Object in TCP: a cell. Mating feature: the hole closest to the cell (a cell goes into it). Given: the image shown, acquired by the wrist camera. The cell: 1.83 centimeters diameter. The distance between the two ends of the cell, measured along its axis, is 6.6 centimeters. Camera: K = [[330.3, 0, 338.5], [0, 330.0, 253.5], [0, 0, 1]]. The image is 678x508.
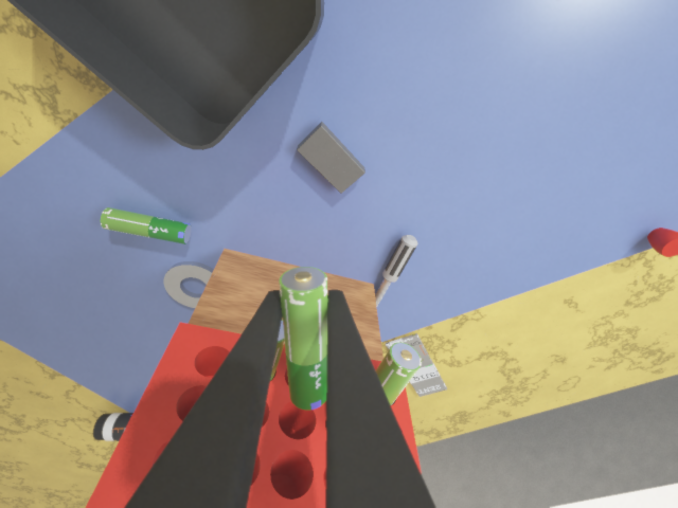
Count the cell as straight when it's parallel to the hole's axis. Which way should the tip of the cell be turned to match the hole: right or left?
Left
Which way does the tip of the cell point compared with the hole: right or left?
Right
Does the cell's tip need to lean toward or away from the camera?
It needs to lean away from the camera.
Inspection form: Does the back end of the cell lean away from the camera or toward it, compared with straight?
The back end leans 2° away from the camera.
